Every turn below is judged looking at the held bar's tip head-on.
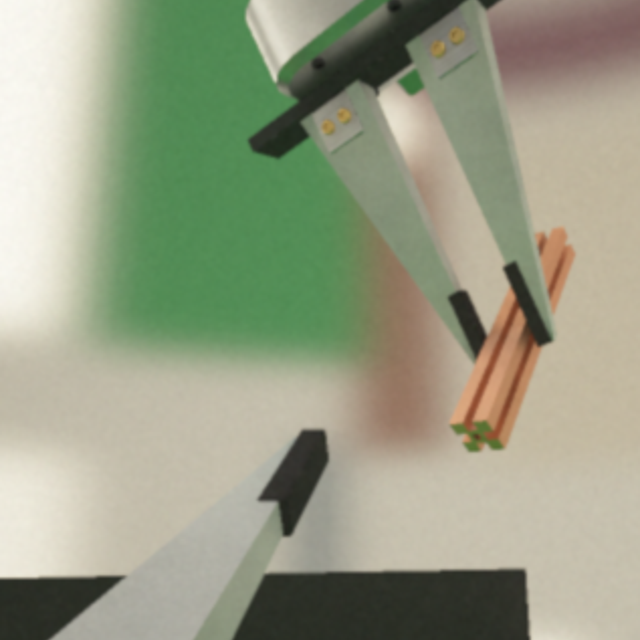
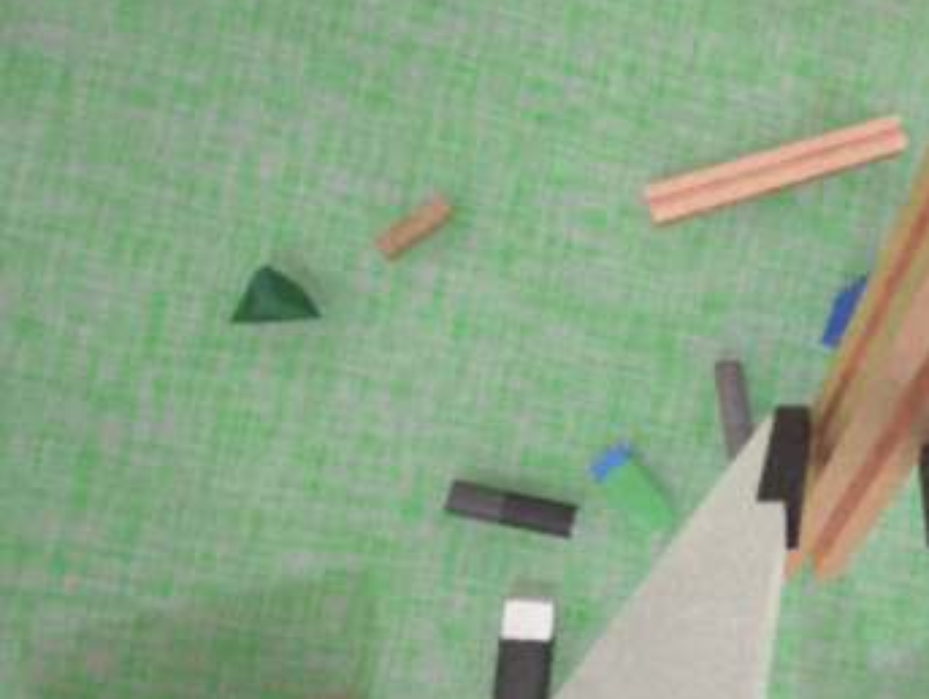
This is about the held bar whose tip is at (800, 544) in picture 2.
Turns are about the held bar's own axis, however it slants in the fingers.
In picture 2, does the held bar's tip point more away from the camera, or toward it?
away

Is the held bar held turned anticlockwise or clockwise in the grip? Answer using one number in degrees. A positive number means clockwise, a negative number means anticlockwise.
6.2

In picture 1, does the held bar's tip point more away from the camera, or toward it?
toward
